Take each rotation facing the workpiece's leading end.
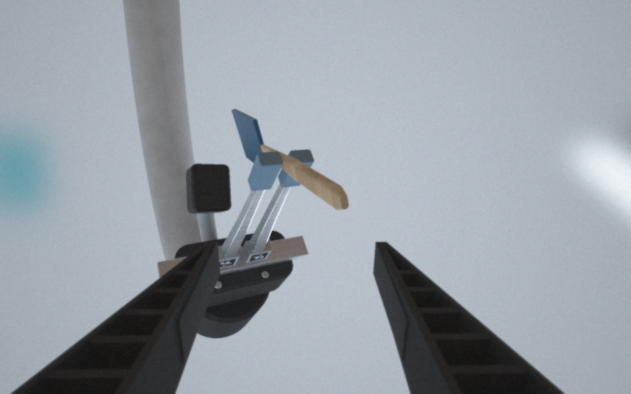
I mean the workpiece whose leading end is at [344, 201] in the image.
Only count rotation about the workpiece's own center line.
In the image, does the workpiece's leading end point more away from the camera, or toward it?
Toward
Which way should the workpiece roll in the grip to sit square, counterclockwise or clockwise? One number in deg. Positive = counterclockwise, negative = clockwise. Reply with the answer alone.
-16.2
